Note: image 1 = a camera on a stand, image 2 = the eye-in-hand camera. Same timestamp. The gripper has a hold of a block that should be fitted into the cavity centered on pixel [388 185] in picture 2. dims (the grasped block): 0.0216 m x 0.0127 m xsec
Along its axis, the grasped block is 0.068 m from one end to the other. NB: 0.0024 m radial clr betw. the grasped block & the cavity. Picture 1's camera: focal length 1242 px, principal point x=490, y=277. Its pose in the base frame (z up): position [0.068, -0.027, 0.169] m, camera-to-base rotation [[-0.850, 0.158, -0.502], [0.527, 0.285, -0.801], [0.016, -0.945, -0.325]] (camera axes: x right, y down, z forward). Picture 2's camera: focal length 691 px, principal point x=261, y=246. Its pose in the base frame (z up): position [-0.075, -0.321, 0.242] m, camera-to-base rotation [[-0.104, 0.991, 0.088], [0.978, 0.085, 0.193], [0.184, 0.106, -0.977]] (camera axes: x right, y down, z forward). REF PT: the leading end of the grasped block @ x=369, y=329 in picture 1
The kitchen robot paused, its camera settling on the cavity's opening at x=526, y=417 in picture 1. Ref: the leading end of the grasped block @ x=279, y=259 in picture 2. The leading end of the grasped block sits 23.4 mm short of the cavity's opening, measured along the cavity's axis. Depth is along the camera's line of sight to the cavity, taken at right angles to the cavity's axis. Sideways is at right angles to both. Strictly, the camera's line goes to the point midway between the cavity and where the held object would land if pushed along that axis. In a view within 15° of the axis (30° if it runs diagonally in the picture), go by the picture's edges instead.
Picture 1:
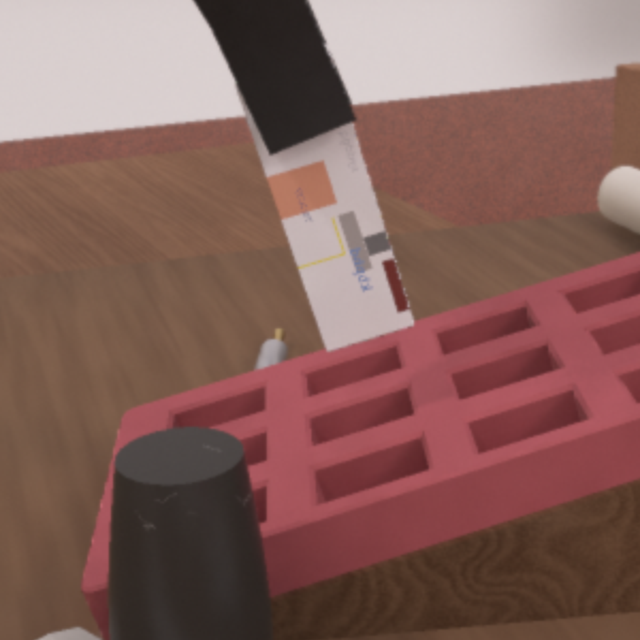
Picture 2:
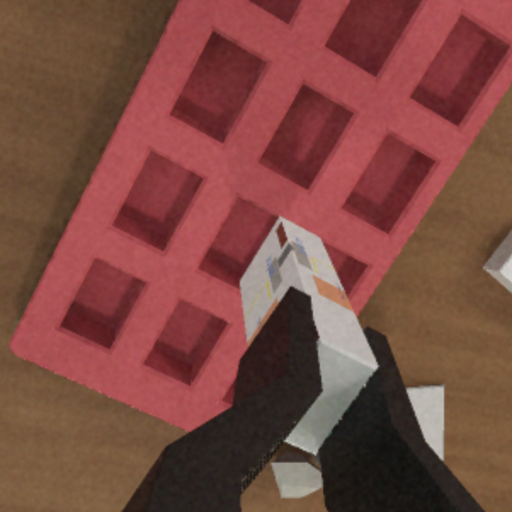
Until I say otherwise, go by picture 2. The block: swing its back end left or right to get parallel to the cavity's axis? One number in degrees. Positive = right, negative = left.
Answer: -1
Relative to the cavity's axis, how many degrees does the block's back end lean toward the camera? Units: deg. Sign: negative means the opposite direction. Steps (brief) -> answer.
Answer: Tip at x=279, y=259
50 mm back along its center line: x=304, y=350
If it were straight, that would be at x=298, y=345
The difference has a component of 6.9 px away from the camera
At about 4.36 px/mm, that's 6.9 / 4.36 = 1.6 mm
Its back end leans asin(1.6 / 50) = 2° that way, so its tip points toward the camera
Final answer: -2
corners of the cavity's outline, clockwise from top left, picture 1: x=466, y=418, x=571, y=385, x=588, y=416, x=478, y=451
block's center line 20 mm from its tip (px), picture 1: x=345, y=255
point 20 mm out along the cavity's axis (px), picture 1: x=505, y=342
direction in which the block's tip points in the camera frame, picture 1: [0.25, 0.89, 0.39]
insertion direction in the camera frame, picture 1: [0.25, 0.90, 0.36]
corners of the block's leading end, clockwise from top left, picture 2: x=280, y=218, x=316, y=237, x=278, y=297, x=242, y=279
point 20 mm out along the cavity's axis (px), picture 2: x=405, y=204
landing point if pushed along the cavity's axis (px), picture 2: x=273, y=231
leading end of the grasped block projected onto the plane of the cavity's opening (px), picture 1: x=396, y=412
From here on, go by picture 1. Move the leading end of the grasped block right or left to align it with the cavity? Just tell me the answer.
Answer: right
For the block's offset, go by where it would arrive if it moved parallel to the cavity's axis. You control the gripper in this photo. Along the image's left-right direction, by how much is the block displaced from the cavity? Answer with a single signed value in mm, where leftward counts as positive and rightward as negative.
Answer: +29.7 mm
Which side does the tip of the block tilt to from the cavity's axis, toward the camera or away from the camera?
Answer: away
